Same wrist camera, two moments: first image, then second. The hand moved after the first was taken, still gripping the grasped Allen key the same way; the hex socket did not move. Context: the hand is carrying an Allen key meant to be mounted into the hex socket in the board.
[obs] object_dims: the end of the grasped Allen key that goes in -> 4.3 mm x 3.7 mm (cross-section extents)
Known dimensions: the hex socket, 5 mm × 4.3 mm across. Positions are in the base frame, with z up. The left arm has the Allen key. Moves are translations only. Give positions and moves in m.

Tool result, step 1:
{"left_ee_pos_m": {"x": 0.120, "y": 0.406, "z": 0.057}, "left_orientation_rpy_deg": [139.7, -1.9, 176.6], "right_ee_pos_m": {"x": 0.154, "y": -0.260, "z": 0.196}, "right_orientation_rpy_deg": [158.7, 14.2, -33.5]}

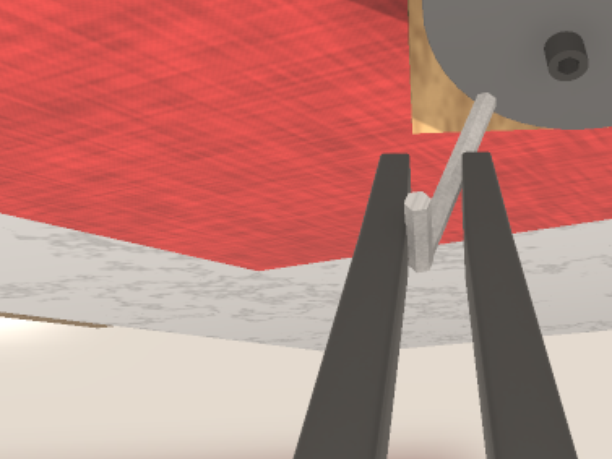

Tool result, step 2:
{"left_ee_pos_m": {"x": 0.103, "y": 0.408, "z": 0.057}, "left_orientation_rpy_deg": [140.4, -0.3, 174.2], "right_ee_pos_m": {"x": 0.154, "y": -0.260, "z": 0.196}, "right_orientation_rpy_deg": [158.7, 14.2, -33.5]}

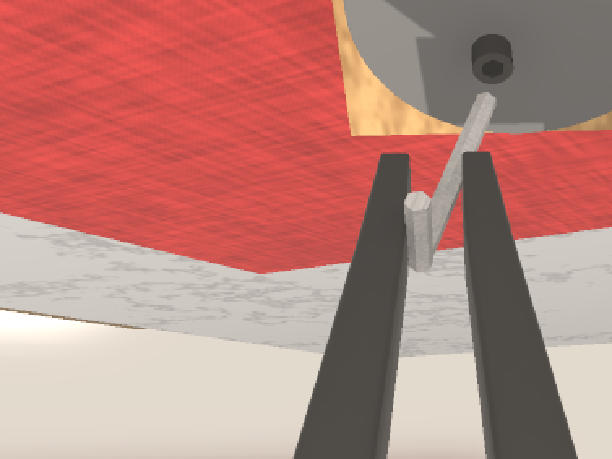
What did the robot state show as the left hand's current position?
{"x": 0.103, "y": 0.408, "z": 0.057}
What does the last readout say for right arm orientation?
[158.7, 14.2, -33.5]
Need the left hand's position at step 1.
{"x": 0.120, "y": 0.406, "z": 0.057}
